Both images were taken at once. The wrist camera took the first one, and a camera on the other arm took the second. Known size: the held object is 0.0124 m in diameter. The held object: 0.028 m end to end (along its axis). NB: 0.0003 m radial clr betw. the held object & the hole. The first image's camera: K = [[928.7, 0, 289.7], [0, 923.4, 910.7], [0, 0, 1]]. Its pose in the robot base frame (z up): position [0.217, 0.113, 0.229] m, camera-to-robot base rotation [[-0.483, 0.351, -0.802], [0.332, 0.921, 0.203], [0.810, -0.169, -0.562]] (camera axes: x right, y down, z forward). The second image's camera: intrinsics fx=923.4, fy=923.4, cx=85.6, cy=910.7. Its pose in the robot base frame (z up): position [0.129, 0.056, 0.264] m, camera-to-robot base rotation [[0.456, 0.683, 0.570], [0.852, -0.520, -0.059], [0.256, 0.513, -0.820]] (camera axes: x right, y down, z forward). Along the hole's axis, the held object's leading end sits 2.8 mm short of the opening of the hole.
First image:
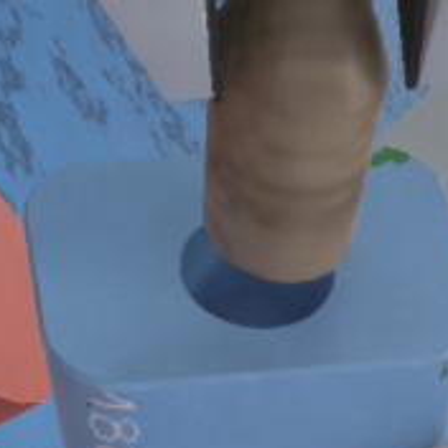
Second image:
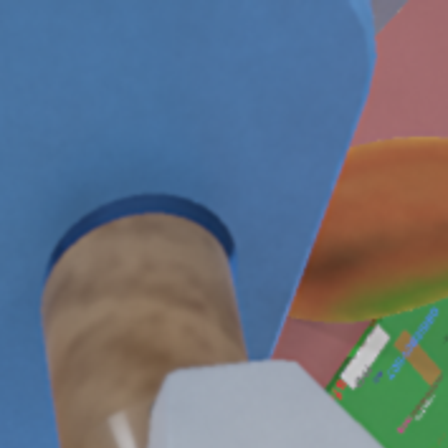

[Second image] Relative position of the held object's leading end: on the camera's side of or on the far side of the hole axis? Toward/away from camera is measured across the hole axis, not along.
camera's side
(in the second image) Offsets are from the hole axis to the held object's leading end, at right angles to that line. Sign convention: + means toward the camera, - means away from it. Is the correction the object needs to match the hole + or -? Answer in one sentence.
The correction is -.
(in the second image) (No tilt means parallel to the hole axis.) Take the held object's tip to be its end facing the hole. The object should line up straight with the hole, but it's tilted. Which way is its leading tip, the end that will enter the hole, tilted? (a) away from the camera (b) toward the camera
a
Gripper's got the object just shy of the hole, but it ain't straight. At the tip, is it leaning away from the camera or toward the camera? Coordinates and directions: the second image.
Away
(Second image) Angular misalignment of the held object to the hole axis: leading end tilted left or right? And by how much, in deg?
3° left
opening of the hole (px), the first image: (257, 268)
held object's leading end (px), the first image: (278, 226)
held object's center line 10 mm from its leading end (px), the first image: (295, 91)
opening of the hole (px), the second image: (140, 282)
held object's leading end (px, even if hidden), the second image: (134, 297)
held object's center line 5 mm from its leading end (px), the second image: (145, 363)
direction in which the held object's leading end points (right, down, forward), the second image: [-0.13, -0.97, 0.20]
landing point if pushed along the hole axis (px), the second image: (131, 260)
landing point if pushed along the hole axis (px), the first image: (276, 259)
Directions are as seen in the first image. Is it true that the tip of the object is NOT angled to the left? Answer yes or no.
no
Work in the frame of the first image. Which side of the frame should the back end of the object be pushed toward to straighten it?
Left
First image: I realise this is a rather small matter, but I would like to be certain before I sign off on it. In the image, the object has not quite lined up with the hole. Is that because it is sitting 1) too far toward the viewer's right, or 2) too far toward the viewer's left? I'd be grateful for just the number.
1
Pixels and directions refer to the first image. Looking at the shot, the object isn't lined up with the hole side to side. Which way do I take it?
Left
